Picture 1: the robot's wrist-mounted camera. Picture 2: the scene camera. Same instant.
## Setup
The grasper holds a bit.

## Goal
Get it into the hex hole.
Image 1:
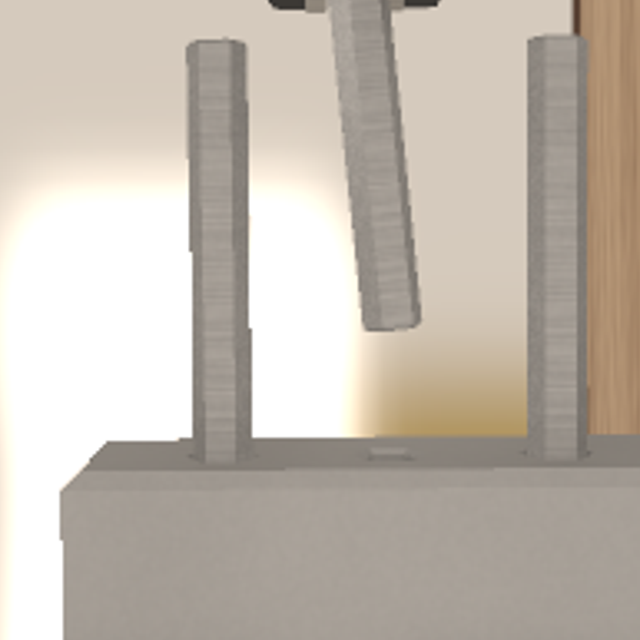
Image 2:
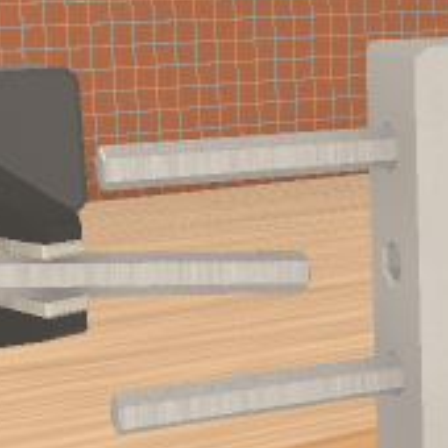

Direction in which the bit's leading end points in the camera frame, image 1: [0.11, 0.99, 0.06]
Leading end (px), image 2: (304, 271)
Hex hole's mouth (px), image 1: (389, 454)
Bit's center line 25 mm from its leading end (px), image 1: (364, 57)
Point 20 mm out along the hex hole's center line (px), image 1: (387, 242)
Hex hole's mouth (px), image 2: (391, 261)
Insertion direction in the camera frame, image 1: [0.01, 1.00, 0.07]
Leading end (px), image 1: (392, 328)
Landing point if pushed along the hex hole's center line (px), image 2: (387, 262)
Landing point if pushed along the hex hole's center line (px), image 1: (393, 457)
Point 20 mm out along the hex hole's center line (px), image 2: (250, 277)
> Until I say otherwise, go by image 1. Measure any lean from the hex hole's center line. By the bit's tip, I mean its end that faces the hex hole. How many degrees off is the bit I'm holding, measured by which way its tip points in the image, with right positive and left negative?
5°
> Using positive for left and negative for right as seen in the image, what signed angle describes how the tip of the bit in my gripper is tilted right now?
-5°
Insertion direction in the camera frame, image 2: [0.88, -0.10, 0.46]
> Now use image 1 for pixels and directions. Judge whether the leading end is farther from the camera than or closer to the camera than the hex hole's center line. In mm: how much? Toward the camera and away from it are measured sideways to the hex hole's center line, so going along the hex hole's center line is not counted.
Closer, 1.3 mm
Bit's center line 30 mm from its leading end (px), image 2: (77, 274)
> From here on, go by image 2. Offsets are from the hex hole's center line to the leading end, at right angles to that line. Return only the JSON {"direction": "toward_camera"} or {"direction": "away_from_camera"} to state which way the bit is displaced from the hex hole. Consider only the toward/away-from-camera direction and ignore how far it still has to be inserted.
{"direction": "away_from_camera"}
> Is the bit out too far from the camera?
Yes
